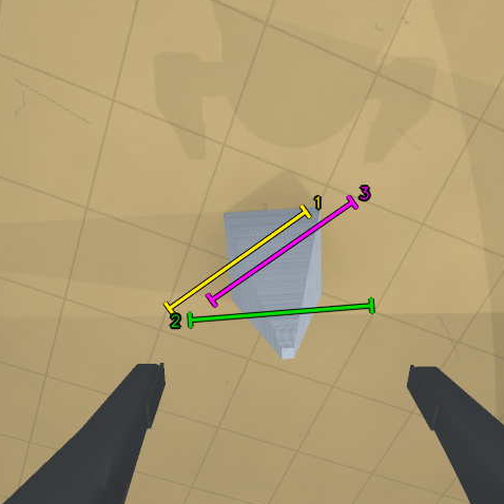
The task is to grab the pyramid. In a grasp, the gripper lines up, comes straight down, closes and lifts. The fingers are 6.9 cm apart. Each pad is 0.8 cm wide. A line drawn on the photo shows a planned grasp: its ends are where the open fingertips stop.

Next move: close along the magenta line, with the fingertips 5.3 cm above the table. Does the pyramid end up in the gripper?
No.
